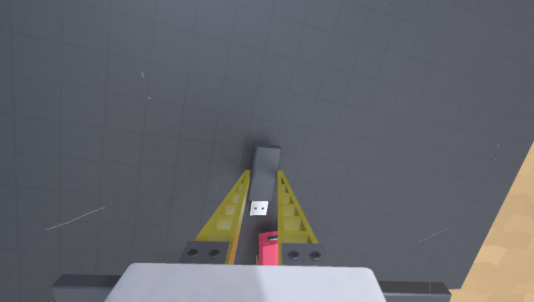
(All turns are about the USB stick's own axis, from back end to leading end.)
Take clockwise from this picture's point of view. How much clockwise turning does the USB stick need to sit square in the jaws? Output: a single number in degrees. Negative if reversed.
17
